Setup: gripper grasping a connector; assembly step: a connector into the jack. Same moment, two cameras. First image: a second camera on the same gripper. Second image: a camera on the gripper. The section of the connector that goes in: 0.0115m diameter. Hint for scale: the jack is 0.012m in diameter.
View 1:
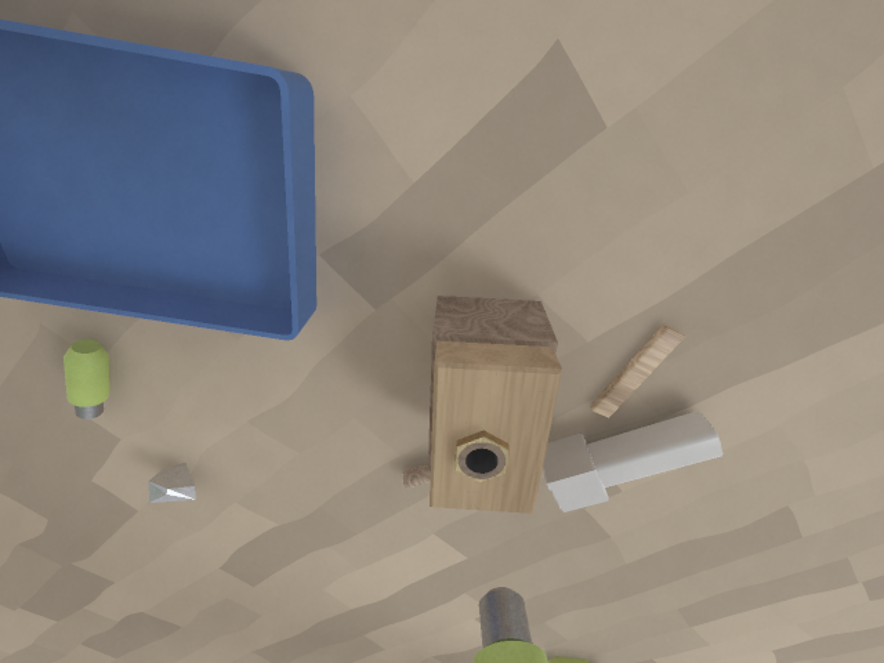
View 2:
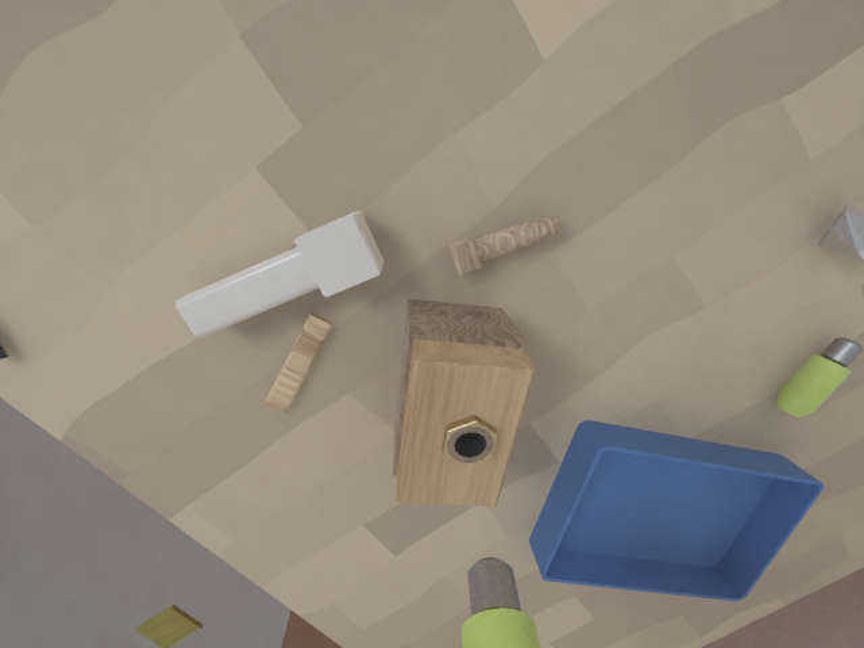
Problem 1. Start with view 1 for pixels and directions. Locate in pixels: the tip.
(500, 596)
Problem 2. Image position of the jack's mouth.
(481, 461)
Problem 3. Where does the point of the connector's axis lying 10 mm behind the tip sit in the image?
(506, 641)
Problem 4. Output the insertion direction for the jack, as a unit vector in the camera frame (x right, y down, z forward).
[0.04, -0.42, 0.91]
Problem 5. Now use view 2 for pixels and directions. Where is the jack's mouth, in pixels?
(470, 445)
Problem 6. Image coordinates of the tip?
(489, 567)
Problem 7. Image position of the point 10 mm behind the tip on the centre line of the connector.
(495, 610)
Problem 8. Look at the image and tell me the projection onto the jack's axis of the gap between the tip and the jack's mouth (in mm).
46.3
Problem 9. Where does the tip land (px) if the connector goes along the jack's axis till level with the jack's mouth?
(464, 441)
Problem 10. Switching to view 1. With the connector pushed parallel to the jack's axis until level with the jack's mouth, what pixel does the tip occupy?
(488, 464)
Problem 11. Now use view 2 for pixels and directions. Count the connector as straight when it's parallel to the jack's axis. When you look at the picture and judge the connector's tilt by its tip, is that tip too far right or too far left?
The tip is too far right.
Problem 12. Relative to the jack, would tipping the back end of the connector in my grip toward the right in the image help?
Yes
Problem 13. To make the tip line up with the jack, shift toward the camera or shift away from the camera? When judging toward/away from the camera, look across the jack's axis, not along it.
away
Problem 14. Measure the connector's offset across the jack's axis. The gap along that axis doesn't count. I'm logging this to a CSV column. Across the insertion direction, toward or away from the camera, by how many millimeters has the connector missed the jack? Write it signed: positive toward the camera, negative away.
2.4
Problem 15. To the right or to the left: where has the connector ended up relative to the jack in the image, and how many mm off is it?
To the left, 2.0 mm
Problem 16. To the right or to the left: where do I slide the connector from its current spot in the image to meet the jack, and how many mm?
To the right, 2.0 mm
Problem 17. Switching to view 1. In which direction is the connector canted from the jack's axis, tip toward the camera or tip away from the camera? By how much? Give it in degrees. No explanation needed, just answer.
0°
